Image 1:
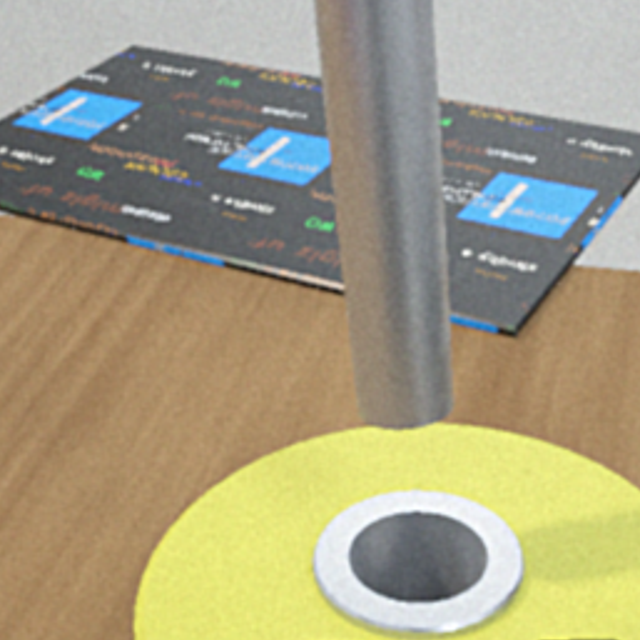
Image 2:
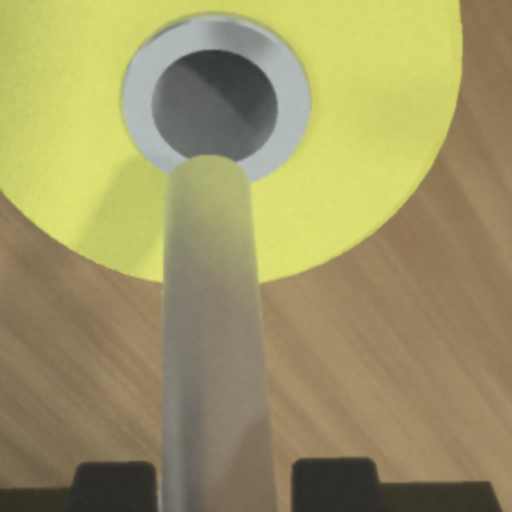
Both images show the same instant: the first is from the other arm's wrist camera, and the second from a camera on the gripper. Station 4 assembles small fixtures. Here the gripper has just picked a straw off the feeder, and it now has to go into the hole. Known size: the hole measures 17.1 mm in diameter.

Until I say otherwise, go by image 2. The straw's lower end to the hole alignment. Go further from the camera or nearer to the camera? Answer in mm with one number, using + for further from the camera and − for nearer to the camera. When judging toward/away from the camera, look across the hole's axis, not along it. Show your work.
Image 2: tip at (207, 192), hole at (214, 109)
Image 1: tip at (405, 406), hole at (418, 555)
Let g be the gap along the axis, d the offset away from image 2's camera, and s the offset to the right in image 2
s ≈ 1.4 mm
In image 2 it looks 9.5 mm out along the axis: 0.51 g + 0.86 d - 0.01 s = 9.5
In image 1 it looks 16.0 mm out along the axis: 0.75 g + 0.37 d + 0.54 s = 16.0
Solving: g = 21.0 mm, d = -1.4 mm
Answer: +1.4
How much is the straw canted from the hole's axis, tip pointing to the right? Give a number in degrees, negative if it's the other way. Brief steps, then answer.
Tip at (207, 192)
30 mm back along its center line: (213, 366)
If it were straight, that would be at (171, 361)
The difference has a component of 42.0 px to the right
At about 9.83 px/mm, that's 42.0 / 9.83 = 4.3 mm
Its tail end leans asin(4.3 / 30) = 8° that way, so its tip points to the left
Answer: -8
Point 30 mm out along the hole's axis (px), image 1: (424, 334)
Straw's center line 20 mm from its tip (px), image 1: (390, 223)
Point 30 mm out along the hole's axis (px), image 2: (183, 244)
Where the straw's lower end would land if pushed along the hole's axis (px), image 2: (226, 103)
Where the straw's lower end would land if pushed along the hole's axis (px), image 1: (403, 552)
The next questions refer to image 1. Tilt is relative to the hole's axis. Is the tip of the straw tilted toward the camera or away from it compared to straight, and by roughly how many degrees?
Toward the camera, 7°
